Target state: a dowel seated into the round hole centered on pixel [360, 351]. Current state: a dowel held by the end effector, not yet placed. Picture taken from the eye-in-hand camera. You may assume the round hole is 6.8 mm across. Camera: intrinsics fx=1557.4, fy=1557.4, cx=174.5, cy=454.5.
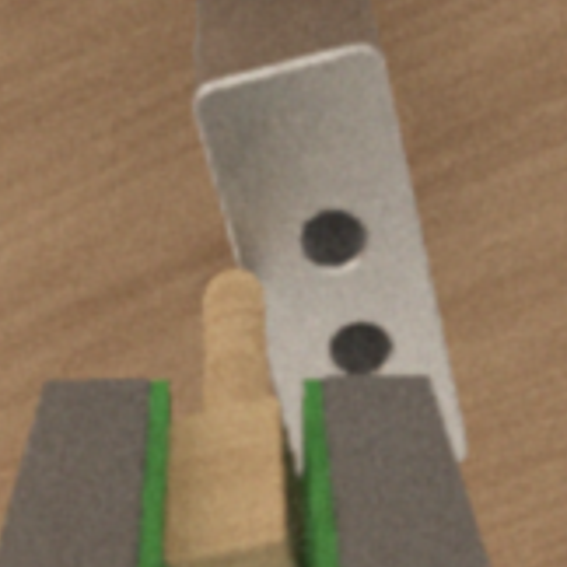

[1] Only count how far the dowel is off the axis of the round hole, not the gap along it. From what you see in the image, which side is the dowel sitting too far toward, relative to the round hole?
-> The left
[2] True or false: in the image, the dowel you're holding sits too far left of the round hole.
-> True
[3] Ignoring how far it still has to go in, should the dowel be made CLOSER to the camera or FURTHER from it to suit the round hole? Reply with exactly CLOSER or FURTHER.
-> FURTHER
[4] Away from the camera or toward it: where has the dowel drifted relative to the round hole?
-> Toward it
